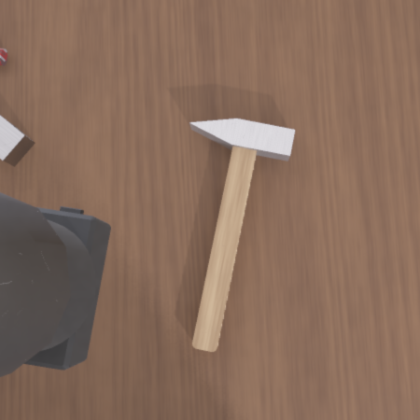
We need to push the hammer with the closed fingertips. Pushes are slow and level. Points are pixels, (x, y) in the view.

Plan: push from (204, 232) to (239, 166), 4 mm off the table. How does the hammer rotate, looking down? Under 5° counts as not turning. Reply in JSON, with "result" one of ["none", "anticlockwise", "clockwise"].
{"result": "anticlockwise"}
